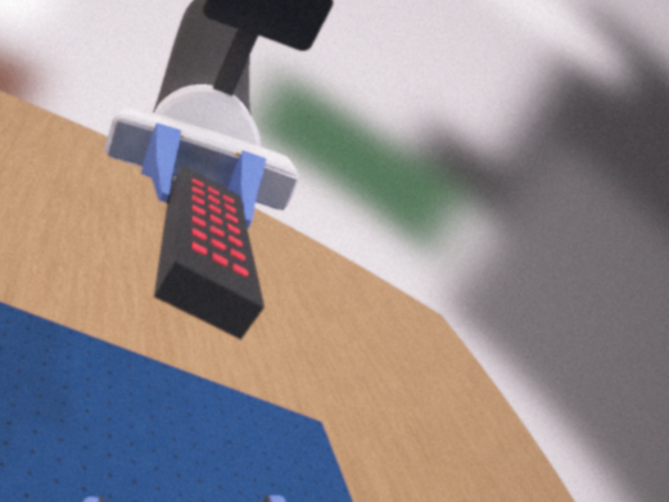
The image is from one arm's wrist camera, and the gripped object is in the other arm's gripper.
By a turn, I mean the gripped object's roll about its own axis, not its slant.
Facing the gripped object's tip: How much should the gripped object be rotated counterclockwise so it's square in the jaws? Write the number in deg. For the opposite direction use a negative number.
11
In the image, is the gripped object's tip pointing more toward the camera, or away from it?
toward
